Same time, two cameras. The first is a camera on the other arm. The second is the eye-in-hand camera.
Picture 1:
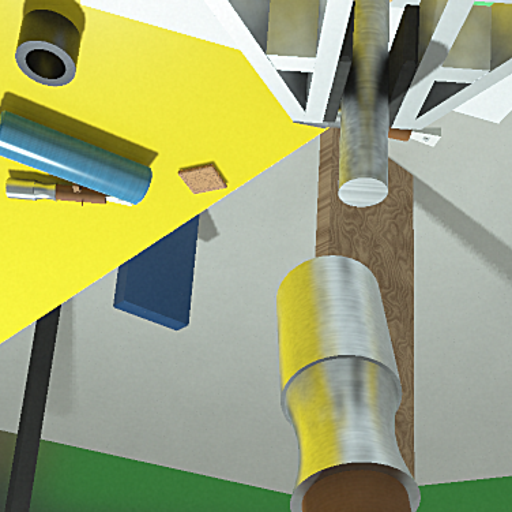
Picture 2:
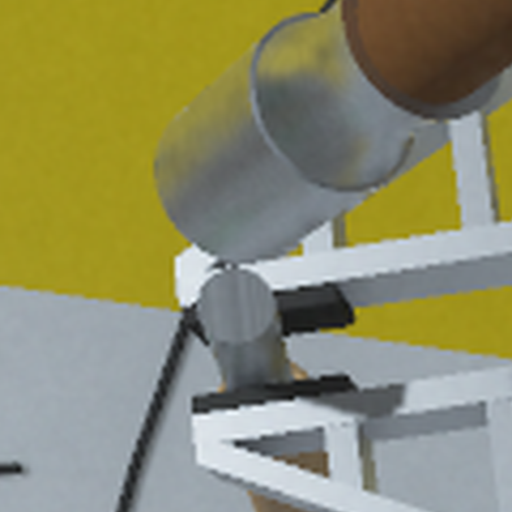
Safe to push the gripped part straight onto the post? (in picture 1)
Not yet. Swing the gripped part's rear end 6.5° left and 27.4° away from the camera, pivoting on its leading end. Shift the gripped part 4.1 mm right and 2.4 mm away from the camera. Then guide it straight on.
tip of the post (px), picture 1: (362, 192)
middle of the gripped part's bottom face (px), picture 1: (327, 298)
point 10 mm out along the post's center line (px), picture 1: (361, 260)
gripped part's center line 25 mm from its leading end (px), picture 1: (347, 452)
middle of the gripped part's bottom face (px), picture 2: (232, 183)
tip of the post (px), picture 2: (235, 305)
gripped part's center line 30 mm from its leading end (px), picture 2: (418, 35)
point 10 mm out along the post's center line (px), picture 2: (224, 268)
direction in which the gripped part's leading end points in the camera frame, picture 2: [-0.52, 0.11, 0.85]
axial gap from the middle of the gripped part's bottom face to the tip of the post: 16.5 mm
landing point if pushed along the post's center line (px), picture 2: (250, 250)
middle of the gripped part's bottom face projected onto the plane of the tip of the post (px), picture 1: (331, 182)
